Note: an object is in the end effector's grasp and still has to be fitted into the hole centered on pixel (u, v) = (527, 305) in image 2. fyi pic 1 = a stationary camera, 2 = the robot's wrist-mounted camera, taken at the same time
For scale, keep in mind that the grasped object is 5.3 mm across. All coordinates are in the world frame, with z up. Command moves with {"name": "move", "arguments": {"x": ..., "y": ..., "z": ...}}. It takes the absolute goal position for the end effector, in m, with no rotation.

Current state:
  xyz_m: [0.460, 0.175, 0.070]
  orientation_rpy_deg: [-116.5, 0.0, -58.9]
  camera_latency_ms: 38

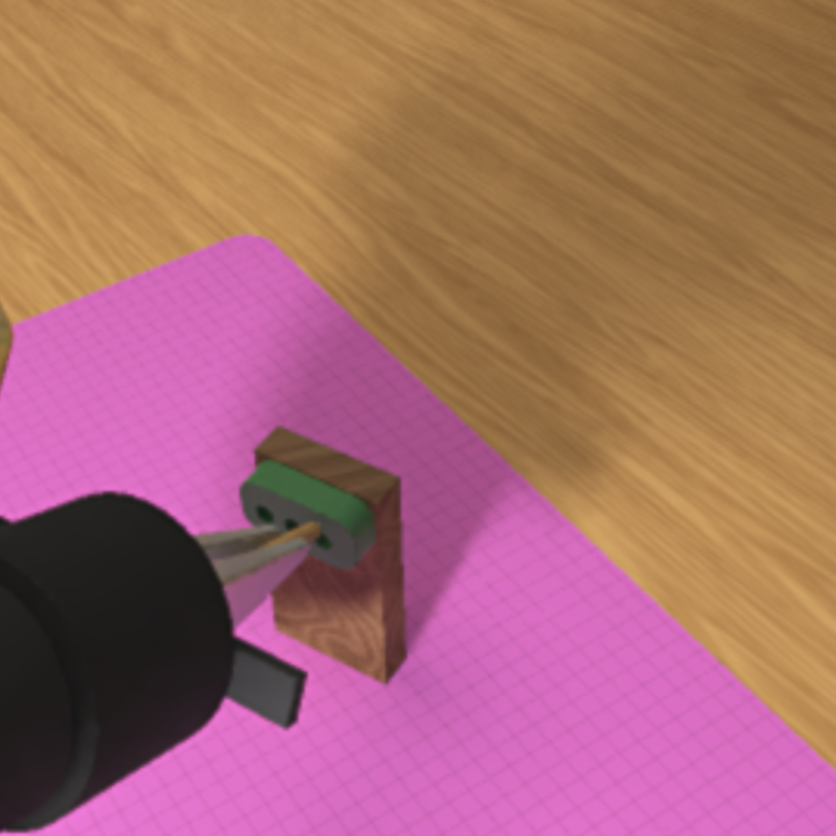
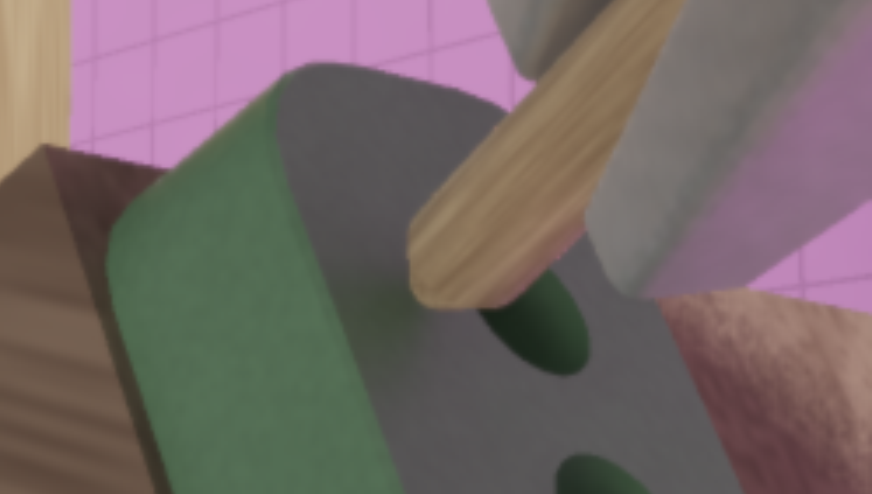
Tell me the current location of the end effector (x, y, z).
[0.460, 0.175, 0.070]
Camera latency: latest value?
38 ms
